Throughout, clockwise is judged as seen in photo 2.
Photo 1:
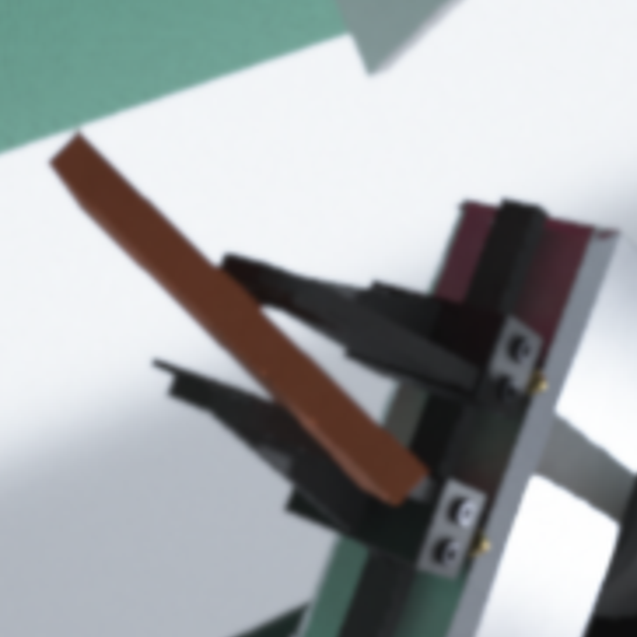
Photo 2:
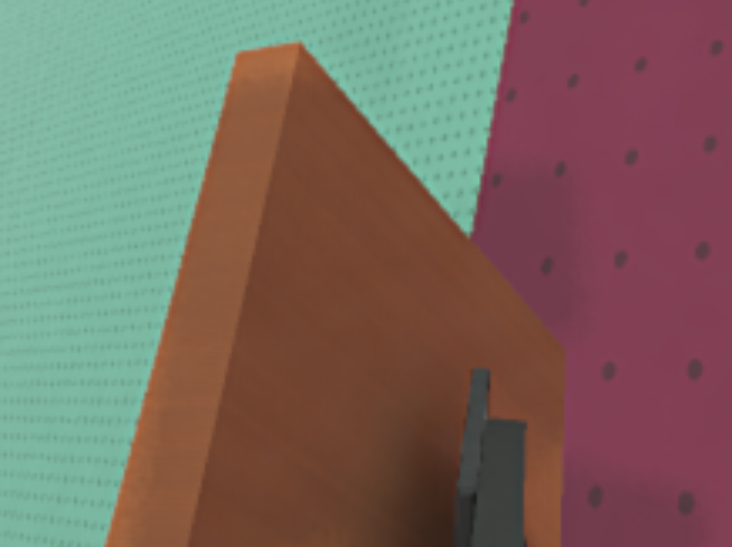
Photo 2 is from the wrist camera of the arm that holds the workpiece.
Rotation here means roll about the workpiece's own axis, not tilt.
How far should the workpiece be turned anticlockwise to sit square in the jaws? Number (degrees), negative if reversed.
-23
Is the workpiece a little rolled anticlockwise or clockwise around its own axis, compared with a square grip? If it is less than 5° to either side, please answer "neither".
Anticlockwise
